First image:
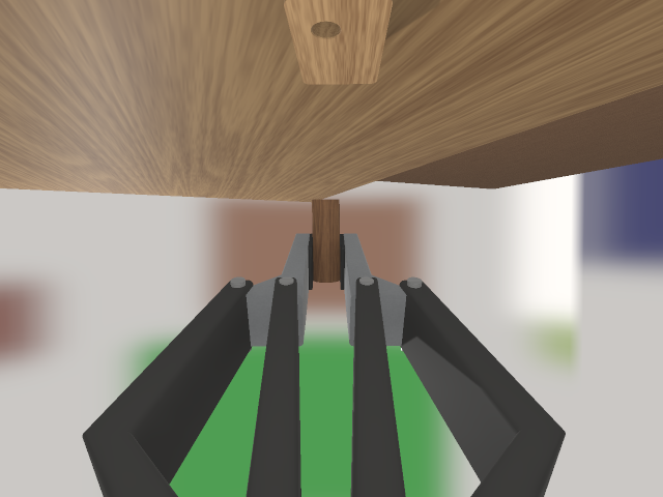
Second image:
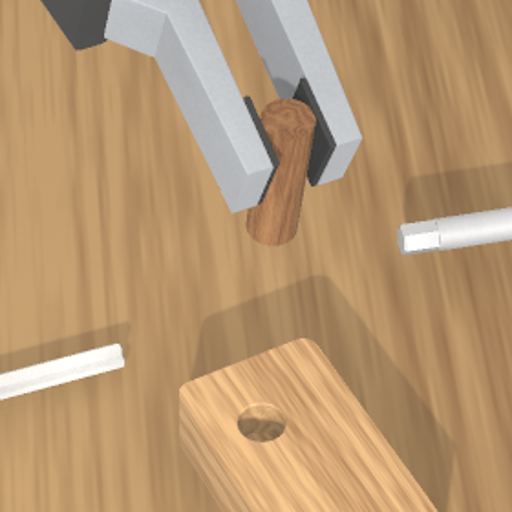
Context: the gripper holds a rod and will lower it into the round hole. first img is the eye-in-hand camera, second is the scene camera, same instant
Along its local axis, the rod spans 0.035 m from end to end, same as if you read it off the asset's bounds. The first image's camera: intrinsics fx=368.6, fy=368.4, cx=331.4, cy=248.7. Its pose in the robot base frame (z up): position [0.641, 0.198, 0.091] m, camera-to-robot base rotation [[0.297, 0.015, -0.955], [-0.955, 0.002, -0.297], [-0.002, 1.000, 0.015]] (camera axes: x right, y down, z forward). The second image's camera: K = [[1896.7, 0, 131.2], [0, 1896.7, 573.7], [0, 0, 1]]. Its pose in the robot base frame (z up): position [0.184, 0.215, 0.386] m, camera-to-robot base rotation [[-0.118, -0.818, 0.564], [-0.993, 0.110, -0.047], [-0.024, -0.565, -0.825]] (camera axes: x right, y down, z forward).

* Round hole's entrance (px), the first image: (326, 30)
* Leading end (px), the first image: (325, 199)
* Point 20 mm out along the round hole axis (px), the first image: (326, 78)
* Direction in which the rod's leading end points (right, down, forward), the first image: [-0.01, -0.99, -0.12]
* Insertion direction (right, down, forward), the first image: [0.00, -1.00, -0.02]
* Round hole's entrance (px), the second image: (261, 422)
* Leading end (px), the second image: (271, 225)
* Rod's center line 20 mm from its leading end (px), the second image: (280, 166)
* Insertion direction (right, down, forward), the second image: [0.02, 0.57, 0.82]
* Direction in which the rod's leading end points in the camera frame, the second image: [-0.04, 0.49, 0.87]
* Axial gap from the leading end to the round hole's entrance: 71.2 mm
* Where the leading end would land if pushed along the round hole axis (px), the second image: (261, 422)
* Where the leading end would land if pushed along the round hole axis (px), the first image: (325, 30)

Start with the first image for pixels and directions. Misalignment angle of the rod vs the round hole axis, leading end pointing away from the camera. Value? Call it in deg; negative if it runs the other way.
-6

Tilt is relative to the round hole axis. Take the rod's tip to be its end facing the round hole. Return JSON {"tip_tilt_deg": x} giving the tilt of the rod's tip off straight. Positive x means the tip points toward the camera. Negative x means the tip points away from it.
{"tip_tilt_deg": 6}

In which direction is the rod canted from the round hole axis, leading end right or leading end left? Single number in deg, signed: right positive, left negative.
-1

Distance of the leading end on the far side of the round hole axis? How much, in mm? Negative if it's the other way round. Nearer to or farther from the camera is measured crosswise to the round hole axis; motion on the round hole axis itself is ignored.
0.1

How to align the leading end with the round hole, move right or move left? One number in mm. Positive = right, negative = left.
0.1
